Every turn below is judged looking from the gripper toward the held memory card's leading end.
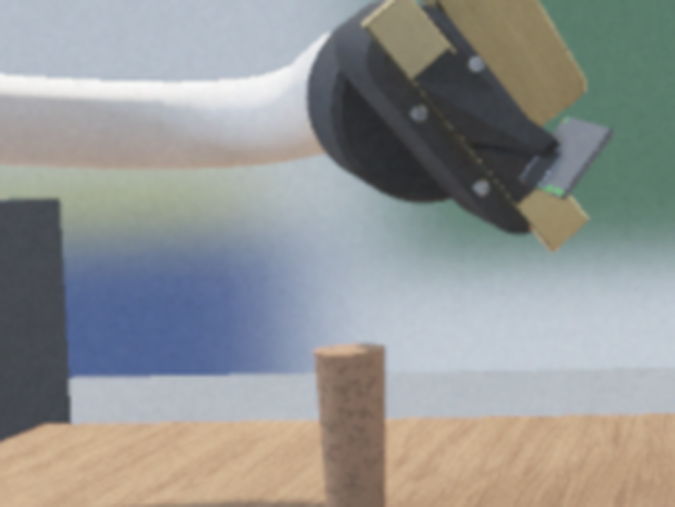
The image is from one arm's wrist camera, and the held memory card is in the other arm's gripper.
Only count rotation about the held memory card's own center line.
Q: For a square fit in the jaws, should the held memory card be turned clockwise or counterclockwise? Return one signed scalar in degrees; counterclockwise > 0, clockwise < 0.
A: +11
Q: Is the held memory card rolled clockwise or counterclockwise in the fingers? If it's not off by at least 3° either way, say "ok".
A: clockwise
